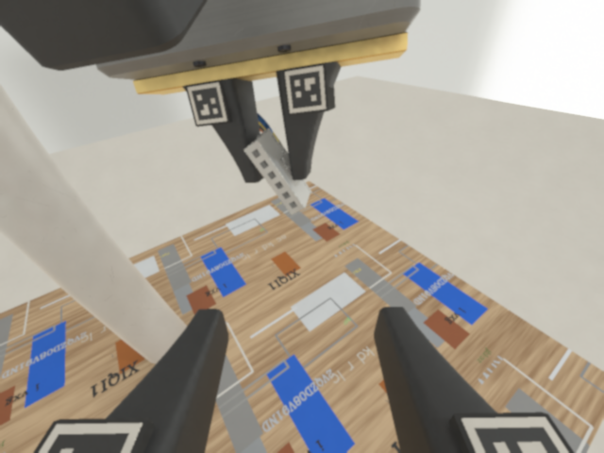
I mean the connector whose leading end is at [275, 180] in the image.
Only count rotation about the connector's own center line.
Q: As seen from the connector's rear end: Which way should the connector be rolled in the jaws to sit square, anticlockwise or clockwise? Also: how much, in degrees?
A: anticlockwise, 26°

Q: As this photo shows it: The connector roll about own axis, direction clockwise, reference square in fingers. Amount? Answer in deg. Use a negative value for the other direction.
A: -26

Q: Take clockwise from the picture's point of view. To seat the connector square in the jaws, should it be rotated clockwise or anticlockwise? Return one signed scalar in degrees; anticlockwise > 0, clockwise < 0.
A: -26

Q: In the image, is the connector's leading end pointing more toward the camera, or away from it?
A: toward

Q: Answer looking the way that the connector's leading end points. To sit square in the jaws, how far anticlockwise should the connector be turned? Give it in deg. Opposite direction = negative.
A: 26
